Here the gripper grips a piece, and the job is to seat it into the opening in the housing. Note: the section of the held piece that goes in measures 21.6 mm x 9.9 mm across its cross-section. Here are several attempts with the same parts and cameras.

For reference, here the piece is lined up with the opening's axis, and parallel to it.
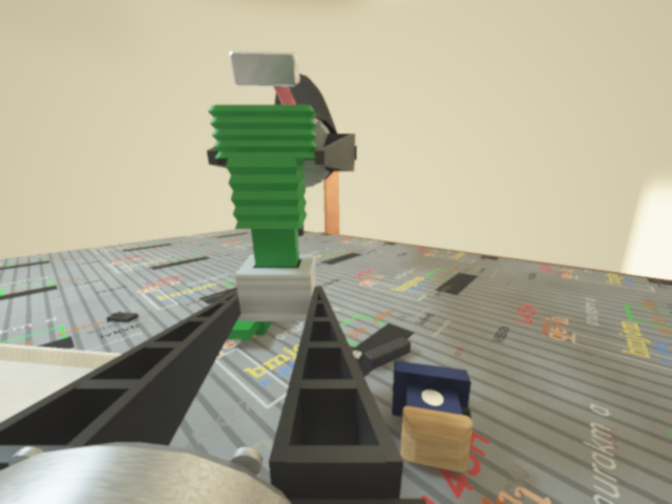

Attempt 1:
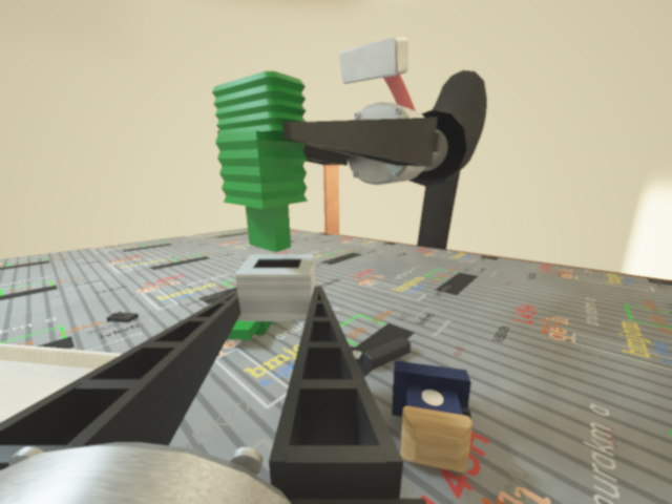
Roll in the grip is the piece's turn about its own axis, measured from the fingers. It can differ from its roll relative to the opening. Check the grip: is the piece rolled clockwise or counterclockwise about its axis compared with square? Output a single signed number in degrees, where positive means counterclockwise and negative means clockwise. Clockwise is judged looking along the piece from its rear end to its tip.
0
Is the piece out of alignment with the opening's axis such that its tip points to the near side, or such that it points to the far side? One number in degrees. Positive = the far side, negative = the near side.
-3
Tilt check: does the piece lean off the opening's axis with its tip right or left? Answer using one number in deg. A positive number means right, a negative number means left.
-1
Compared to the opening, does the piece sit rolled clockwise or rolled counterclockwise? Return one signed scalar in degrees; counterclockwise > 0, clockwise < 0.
-37
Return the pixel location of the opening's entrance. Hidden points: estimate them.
[278, 263]
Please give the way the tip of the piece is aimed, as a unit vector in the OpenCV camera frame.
[0.00, 0.95, 0.32]

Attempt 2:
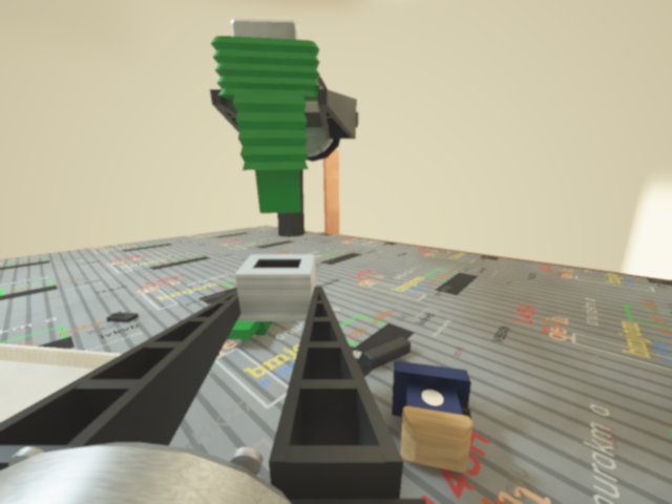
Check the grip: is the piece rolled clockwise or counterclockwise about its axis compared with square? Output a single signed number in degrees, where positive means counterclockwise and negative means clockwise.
9
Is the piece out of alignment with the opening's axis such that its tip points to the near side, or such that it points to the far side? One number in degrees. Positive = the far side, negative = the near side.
2
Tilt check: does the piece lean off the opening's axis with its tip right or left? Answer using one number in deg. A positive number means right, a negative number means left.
0
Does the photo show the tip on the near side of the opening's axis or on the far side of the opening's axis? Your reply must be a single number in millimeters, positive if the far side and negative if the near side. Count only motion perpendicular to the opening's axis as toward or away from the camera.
12.3
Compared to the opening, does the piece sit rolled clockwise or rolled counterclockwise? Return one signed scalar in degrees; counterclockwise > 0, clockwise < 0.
9
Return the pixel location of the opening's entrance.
[278, 263]
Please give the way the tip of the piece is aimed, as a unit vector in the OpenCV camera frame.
[0.00, 0.91, 0.40]

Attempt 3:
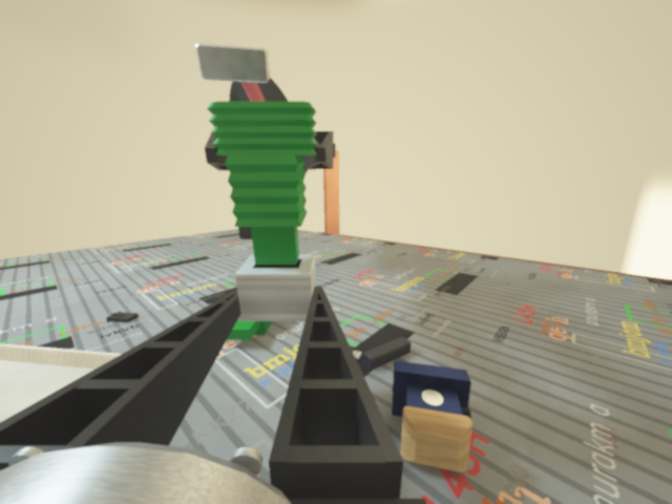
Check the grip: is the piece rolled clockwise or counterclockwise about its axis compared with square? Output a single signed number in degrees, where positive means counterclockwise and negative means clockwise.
-10
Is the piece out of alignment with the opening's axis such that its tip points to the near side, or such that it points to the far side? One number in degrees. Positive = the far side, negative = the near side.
0
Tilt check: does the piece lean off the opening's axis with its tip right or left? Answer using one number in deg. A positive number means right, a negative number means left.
0
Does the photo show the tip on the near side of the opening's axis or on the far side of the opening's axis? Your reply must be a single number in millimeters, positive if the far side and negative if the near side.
0.1
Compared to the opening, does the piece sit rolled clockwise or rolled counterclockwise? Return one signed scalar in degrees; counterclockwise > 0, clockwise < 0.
0
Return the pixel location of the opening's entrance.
[278, 263]
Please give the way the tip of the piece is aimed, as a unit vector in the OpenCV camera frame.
[0.00, 0.93, 0.37]

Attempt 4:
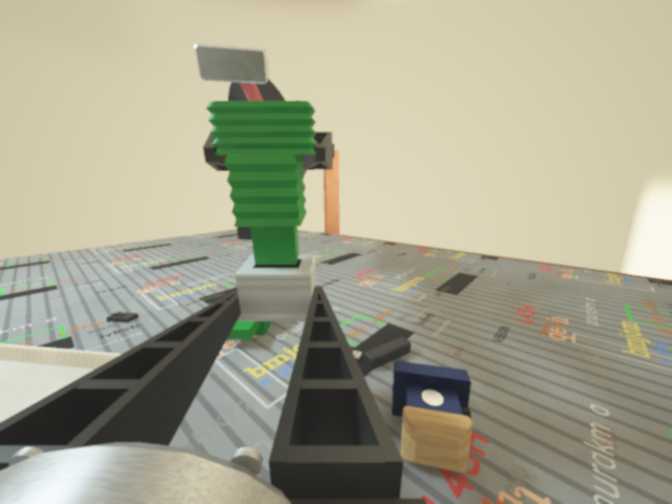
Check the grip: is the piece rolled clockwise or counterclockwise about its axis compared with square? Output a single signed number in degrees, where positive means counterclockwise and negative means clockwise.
-10
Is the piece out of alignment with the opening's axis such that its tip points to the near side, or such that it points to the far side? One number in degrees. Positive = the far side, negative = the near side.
0
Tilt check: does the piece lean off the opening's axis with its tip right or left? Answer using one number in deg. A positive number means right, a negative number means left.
0
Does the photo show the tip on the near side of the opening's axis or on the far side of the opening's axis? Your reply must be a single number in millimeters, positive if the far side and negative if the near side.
-0.1
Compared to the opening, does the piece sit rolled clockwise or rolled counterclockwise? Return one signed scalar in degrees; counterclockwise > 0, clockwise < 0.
0
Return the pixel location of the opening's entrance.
[278, 263]
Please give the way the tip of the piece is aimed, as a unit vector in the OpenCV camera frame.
[0.01, 0.93, 0.37]

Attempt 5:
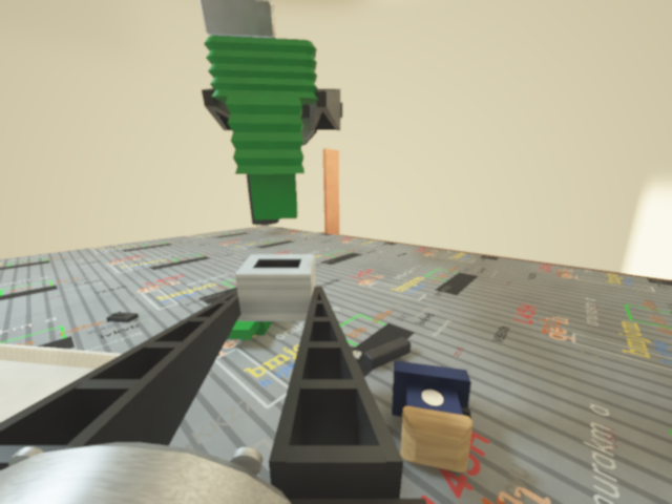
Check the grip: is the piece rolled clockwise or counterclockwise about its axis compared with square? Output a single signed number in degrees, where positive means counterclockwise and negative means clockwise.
0
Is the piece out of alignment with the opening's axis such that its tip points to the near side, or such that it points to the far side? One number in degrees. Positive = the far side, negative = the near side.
1
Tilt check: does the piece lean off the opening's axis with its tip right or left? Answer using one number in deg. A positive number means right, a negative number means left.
0
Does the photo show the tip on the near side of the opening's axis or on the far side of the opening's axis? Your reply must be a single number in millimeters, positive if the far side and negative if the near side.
5.6
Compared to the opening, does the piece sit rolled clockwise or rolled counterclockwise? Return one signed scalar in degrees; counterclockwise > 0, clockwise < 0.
7
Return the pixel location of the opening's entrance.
[278, 263]
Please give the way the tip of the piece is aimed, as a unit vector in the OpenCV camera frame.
[0.00, 0.93, 0.38]

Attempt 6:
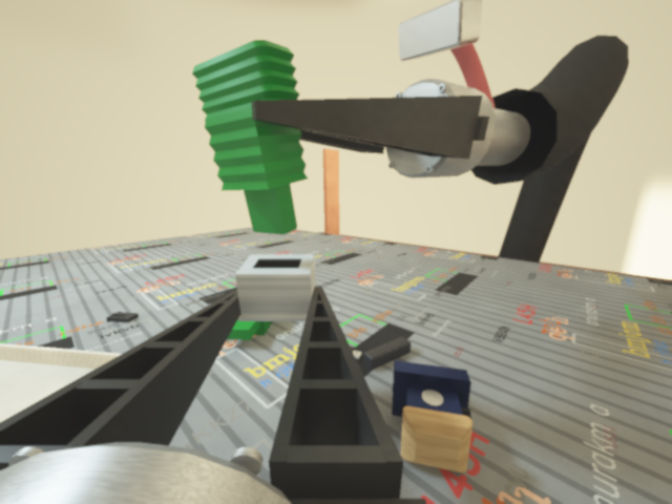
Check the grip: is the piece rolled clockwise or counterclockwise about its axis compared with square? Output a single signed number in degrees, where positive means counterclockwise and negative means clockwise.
27
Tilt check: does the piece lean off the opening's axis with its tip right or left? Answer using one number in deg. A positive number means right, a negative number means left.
6
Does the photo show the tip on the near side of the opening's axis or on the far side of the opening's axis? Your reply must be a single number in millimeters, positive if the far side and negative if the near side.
0.1
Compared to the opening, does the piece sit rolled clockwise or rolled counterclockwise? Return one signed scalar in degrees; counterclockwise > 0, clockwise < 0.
-30
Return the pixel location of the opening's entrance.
[278, 263]
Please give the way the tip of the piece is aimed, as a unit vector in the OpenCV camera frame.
[0.11, 0.92, 0.37]

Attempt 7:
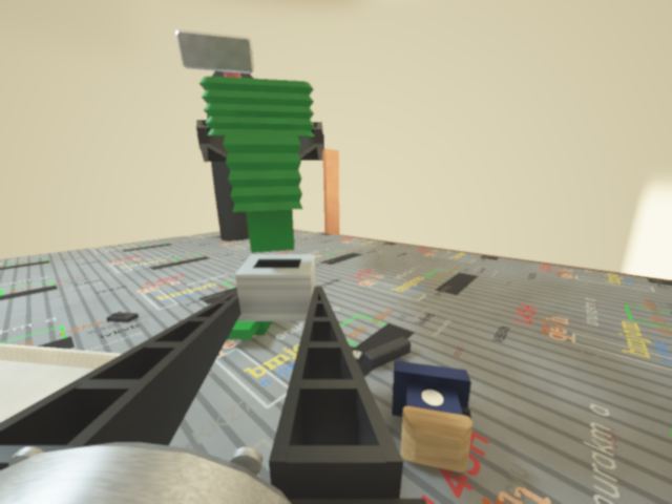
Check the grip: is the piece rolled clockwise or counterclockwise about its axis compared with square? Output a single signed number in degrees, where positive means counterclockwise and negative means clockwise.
-2
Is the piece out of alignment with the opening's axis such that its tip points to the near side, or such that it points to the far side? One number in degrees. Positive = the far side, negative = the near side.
0
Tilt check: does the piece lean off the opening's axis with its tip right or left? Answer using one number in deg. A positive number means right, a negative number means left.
0
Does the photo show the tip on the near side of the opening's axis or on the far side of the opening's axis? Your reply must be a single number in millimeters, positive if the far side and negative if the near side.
-0.5
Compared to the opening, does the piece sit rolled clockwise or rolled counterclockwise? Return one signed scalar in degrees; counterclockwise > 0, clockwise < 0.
12
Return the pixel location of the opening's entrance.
[278, 263]
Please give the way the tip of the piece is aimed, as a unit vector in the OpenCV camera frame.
[-0.01, 0.93, 0.37]
